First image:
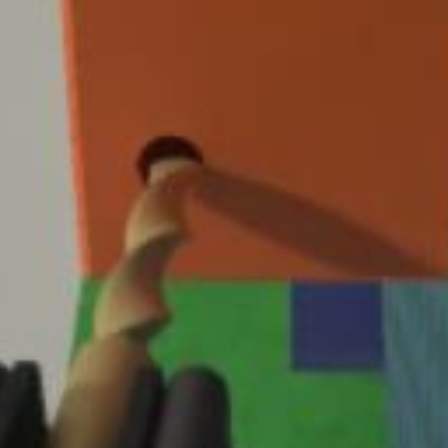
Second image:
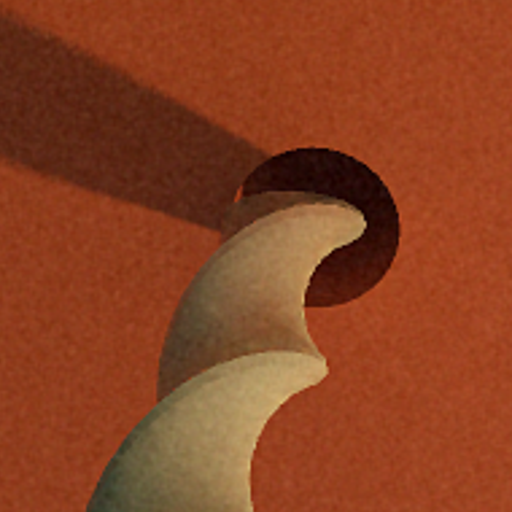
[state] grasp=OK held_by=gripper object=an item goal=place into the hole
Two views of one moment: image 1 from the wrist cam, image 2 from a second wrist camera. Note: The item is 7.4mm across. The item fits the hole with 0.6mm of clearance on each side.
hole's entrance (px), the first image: (171, 168)
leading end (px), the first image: (179, 171)
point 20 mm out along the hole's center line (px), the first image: (148, 235)
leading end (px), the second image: (294, 221)
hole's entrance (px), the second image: (315, 228)
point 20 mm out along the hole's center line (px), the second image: (262, 383)
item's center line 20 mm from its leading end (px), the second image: (238, 376)
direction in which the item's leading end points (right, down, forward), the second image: [0.00, -0.27, 0.96]
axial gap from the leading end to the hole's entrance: 0.2 mm
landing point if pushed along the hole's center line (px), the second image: (294, 220)
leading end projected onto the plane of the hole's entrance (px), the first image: (179, 171)
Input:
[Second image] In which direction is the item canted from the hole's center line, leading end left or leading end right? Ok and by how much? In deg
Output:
0°
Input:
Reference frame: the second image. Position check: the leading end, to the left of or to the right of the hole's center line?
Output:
left
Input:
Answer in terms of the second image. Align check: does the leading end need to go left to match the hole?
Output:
no
